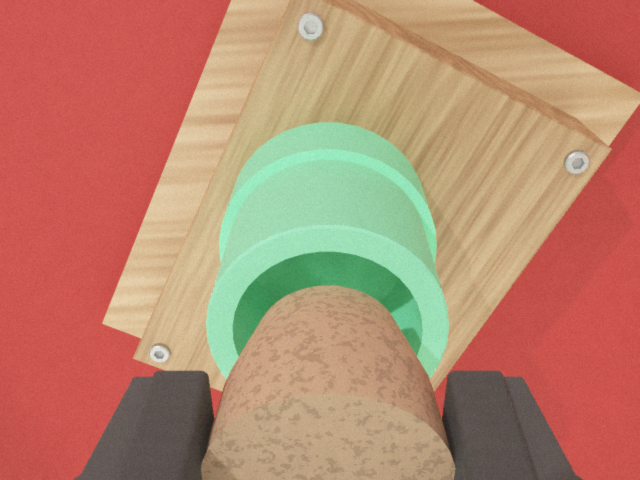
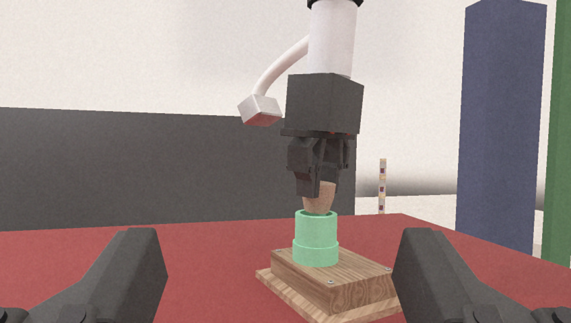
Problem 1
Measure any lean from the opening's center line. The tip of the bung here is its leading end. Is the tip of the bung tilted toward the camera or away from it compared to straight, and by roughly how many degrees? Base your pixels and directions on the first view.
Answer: Toward the camera, 4°
